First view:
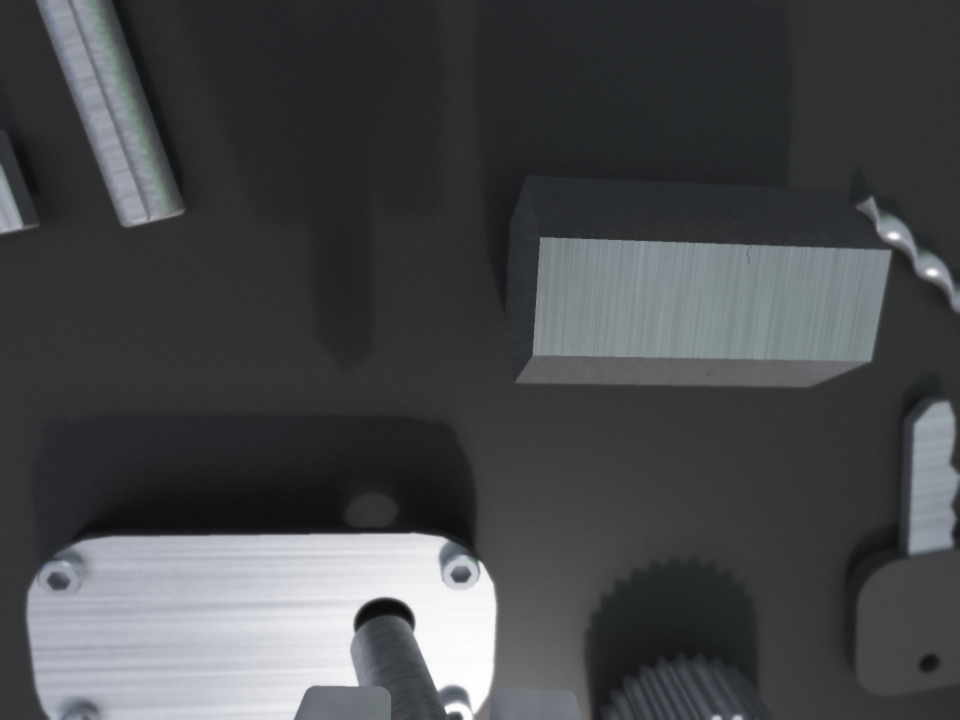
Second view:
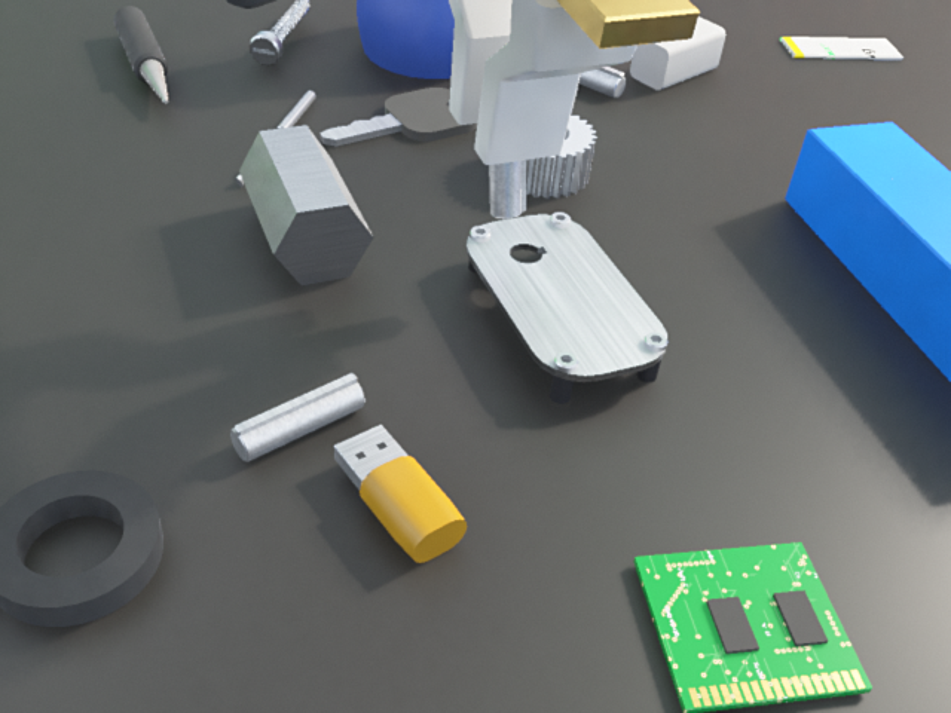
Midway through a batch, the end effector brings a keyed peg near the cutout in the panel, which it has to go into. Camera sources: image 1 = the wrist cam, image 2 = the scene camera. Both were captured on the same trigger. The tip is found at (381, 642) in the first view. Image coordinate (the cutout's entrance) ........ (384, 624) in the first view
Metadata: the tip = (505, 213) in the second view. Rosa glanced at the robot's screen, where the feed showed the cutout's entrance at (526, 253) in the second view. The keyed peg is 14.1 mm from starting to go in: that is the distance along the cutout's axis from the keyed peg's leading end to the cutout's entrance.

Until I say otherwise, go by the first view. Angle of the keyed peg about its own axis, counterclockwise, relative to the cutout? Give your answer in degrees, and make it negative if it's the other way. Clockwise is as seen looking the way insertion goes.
0
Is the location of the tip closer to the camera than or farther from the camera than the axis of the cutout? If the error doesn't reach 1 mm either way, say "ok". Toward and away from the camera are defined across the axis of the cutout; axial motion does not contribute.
closer
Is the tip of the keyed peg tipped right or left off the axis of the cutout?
left
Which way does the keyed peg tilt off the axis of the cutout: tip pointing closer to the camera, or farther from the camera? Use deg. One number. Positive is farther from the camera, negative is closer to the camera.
+1
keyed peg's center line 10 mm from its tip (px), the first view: (400, 697)
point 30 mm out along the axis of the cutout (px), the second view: (538, 154)
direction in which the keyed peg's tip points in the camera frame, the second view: [0.03, 0.87, 0.50]
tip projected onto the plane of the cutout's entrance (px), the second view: (501, 258)
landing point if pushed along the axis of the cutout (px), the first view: (385, 579)
